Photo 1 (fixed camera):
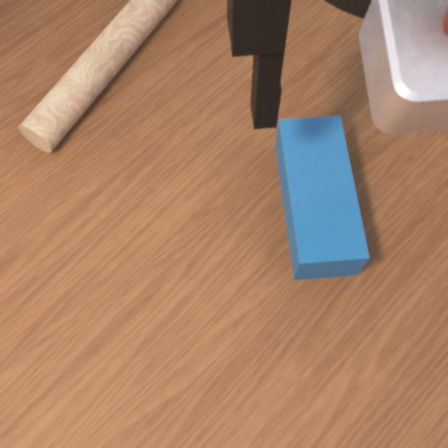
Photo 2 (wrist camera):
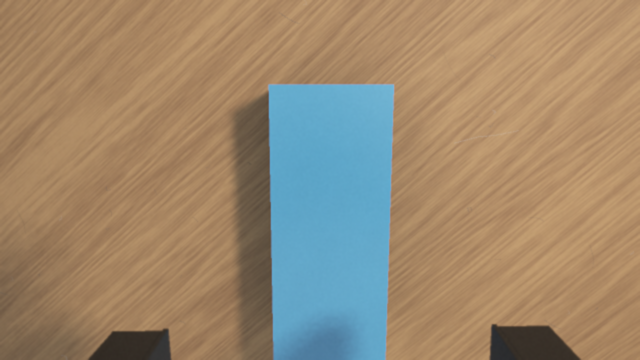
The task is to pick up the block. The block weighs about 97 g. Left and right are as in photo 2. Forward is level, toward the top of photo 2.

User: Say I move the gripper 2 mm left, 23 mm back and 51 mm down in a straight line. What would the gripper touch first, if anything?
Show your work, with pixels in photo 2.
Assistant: Path of the gripper's tip: [329, 357] to [321, 334]
Height above the table: 90 mm to 40 mm
Nothing is in the way.
Answer: Nothing
